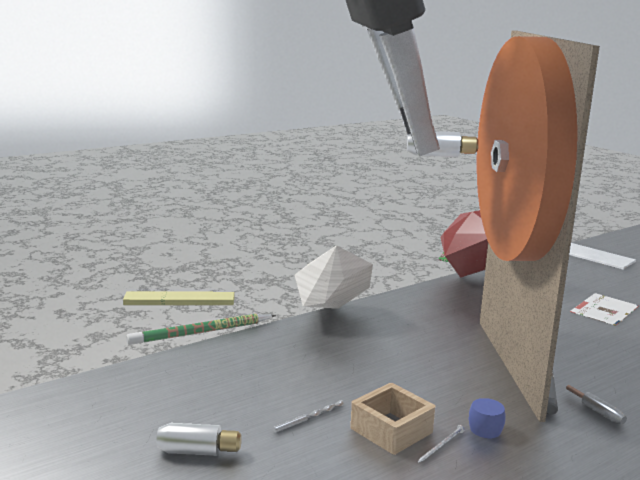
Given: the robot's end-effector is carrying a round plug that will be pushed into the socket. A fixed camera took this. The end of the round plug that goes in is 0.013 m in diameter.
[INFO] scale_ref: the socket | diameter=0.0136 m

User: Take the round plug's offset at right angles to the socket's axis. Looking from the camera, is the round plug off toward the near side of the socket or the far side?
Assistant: Far side
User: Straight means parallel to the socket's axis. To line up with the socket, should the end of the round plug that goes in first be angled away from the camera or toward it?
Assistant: away
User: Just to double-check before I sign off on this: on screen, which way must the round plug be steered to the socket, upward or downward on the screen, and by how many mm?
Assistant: Downward, 7.5 mm
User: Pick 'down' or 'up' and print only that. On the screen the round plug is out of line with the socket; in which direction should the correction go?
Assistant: down
